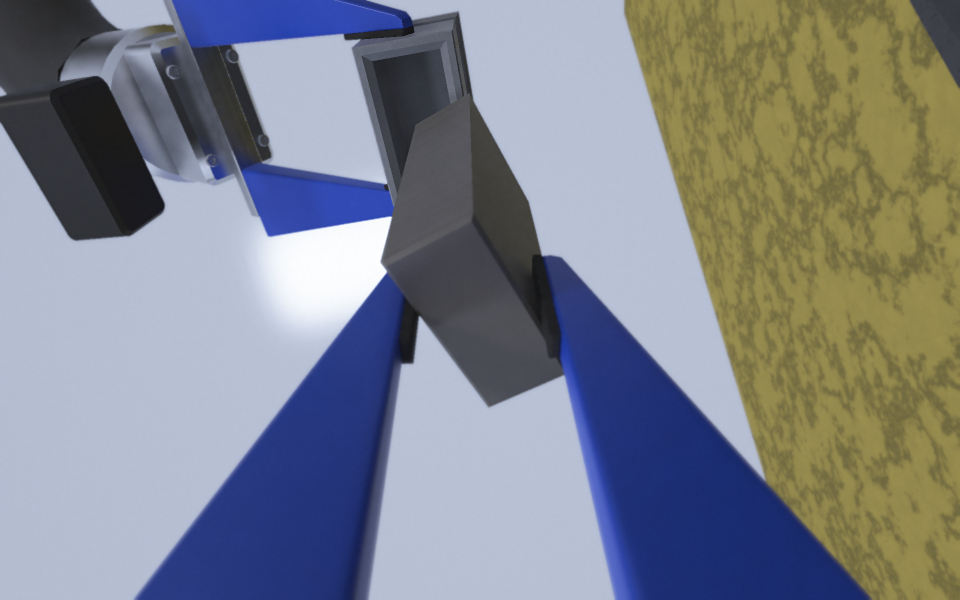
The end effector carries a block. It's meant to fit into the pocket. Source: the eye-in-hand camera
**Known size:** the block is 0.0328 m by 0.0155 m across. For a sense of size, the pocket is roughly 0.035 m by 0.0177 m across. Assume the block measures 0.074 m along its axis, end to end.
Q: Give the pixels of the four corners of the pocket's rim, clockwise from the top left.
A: (371, 62), (439, 49), (464, 181), (403, 191)

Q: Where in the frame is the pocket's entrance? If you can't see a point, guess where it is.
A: (420, 125)

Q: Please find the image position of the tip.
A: (474, 163)

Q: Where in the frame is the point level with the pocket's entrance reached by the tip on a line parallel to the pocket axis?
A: (474, 153)

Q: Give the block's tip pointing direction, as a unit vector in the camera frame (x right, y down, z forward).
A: [-0.02, -0.54, 0.84]

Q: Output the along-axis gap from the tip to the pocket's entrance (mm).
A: 8.7

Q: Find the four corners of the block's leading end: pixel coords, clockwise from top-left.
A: (419, 124), (468, 96), (525, 199), (480, 223)

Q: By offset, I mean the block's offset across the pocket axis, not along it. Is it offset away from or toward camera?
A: Away

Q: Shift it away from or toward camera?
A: Toward

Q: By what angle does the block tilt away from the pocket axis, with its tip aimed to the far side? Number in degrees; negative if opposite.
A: 0

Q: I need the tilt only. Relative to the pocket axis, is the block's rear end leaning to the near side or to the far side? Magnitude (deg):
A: 0°

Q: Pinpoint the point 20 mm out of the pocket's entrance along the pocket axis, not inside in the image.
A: (414, 147)

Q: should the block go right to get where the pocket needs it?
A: no

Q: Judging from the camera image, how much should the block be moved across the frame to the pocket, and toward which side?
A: 15.3 mm toward the left

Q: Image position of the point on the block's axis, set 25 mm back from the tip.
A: (476, 200)

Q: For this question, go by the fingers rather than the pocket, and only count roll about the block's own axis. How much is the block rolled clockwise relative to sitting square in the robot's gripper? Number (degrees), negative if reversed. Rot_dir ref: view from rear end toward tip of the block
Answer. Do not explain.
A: -27

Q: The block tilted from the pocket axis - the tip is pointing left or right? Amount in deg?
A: 0°

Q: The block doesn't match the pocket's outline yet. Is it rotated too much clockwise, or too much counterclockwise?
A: It's rotated too much counterclockwise.

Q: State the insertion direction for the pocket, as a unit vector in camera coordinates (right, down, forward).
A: [-0.02, -0.53, 0.85]
